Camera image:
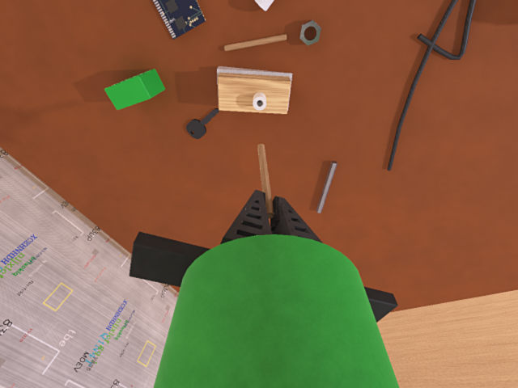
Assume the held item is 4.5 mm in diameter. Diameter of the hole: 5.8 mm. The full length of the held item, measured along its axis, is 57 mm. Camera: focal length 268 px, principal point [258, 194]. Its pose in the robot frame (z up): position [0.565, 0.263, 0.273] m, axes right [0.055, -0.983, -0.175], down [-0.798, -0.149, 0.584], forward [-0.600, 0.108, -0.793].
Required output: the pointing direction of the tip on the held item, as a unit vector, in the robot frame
[0.18, 0.25, -0.95]
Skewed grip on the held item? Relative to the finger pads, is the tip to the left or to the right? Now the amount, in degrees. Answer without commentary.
left, 8 degrees
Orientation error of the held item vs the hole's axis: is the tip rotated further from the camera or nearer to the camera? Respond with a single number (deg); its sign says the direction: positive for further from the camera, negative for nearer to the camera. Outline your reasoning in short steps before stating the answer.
Tip at [260, 146]
50 mm back along its center line: [268, 205]
If it were straight, that would be at [261, 191]
The difference has a component of 14.3 px further from the camera
At about 1.54 px/mm, that's 14.3 / 1.54 = 9.3 mm
Its rear end leans asin(9.3 / 50) = 11° that way, so its tip points nearer to the camera
So: -11
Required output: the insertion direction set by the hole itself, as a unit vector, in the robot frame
[0.00, 0.17, -0.99]
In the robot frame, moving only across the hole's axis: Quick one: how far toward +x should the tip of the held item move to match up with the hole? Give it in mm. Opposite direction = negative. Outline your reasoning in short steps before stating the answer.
Move to the right ≈ -0.8 mm, along [0.06, -0.98, -0.17]
Move further from the camera ≈ -0.4 mm, along [-1.00, -0.06, -0.01]
x: -0.8 × 0.06 + -0.4 × -1.0 = 0.4 mm
So: 0.4
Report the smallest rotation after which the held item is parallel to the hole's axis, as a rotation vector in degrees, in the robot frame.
[-5, 10, 2]
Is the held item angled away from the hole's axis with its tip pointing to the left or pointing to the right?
left
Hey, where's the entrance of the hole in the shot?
[259, 103]
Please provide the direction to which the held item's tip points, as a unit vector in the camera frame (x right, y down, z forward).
[-0.07, -0.74, 0.67]
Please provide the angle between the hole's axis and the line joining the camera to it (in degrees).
18 degrees
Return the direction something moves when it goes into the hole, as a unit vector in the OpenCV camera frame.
[0.00, -0.60, 0.80]
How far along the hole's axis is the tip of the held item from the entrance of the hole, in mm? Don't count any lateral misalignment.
Can't tell exactly at this size: probably 70 to 96 mm. A closer look would help.
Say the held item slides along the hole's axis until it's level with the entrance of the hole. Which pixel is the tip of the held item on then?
[260, 104]
